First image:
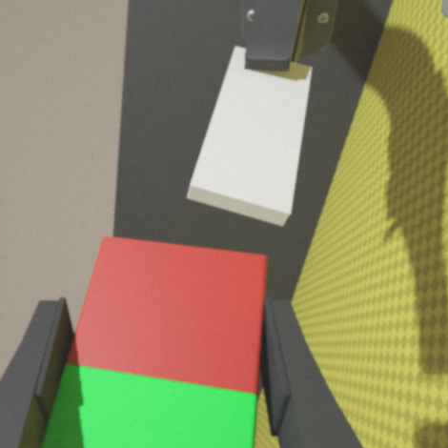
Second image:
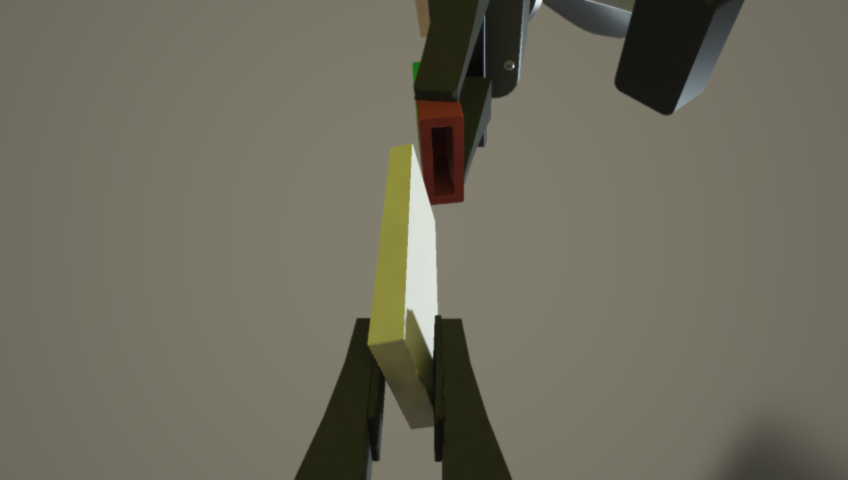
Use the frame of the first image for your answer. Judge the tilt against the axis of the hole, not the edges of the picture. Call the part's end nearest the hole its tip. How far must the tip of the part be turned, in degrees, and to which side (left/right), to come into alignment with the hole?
5 degrees, right

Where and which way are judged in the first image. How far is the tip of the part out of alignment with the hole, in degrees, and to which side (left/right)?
5 degrees, left

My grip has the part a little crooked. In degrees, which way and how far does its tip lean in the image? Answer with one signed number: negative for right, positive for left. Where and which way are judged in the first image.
5°

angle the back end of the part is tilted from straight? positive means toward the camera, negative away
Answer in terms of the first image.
-4°

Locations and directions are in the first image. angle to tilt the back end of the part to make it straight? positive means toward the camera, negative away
+4°

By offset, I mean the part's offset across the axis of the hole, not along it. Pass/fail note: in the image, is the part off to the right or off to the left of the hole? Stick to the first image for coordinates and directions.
Off to the right

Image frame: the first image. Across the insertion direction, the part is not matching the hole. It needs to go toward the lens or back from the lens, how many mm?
Toward the lens, 9.9 mm.

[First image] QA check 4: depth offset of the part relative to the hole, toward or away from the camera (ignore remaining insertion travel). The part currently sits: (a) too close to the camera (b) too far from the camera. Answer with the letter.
b
